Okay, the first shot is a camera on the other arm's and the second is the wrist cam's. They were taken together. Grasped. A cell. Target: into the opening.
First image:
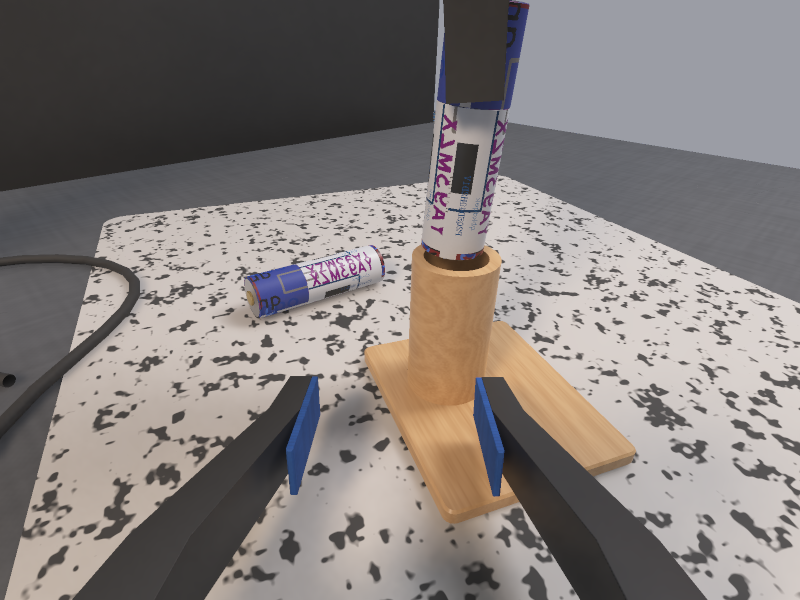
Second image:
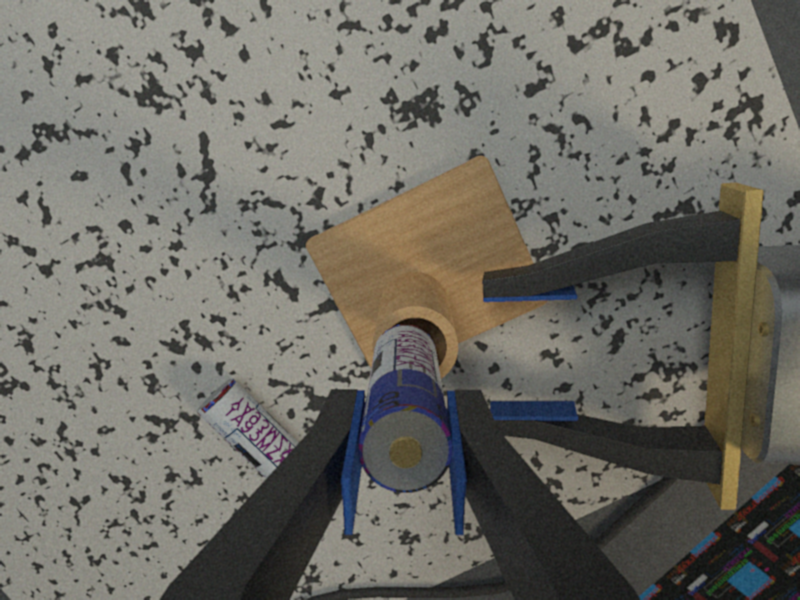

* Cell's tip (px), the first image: (452, 247)
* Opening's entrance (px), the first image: (456, 256)
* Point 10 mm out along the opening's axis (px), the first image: (459, 227)
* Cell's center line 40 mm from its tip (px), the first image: (470, 122)
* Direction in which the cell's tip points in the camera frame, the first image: [-0.08, 0.85, 0.52]
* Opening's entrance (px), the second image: (415, 347)
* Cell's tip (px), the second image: (404, 353)
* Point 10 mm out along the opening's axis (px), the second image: (415, 358)
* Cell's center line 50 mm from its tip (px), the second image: (405, 413)
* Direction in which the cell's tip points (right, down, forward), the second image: [-0.01, -0.21, 0.98]
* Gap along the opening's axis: 1.8 mm
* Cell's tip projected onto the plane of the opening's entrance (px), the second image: (405, 351)
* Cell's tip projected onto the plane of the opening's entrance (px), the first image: (451, 251)

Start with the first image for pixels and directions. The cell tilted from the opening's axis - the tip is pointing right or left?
Left

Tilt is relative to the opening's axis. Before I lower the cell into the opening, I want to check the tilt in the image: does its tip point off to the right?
No

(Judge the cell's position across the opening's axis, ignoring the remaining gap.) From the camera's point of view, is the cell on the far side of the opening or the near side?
The far side

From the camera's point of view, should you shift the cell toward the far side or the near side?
The near side

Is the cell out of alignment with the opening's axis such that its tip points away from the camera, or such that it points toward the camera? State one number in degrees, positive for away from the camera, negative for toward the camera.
1

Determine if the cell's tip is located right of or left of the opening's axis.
Left

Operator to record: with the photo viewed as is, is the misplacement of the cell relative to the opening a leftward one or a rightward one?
Leftward
